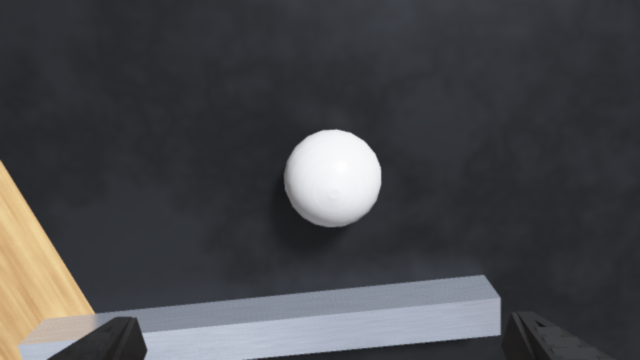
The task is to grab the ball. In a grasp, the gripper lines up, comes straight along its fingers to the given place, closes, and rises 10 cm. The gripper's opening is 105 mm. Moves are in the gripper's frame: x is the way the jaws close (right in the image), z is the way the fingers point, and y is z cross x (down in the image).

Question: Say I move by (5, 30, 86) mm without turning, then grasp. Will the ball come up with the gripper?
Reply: No.

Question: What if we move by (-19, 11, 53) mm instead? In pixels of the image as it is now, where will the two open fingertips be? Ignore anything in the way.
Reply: (146, 244) and (405, 241)

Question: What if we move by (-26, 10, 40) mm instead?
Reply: (116, 267) and (393, 263)

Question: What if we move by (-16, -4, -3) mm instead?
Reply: (79, 333) and (457, 328)

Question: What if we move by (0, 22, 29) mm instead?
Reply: (183, 310) and (465, 306)
